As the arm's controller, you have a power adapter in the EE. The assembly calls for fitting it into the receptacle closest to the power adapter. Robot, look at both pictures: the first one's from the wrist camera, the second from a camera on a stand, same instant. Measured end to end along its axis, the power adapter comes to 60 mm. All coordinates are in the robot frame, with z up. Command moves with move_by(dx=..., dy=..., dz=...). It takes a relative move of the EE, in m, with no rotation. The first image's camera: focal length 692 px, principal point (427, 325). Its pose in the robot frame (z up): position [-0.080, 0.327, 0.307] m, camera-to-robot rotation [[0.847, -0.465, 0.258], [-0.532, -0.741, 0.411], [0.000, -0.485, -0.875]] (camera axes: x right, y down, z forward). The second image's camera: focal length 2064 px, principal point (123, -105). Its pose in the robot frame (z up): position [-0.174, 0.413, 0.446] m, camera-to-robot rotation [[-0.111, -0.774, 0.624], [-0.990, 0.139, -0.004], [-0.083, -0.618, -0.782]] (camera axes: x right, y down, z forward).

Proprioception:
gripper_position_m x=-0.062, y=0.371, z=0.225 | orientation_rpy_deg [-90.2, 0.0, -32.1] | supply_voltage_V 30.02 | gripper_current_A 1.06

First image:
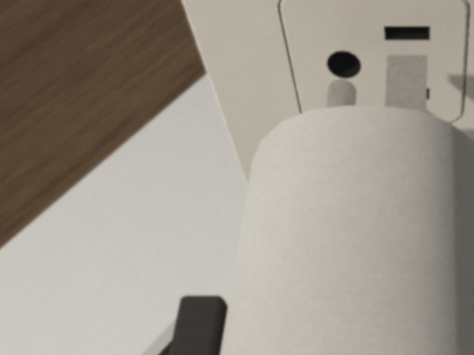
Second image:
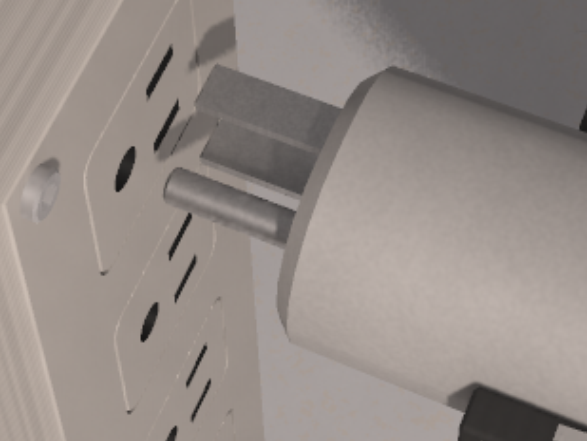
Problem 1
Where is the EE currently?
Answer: x=-0.062, y=0.371, z=0.225
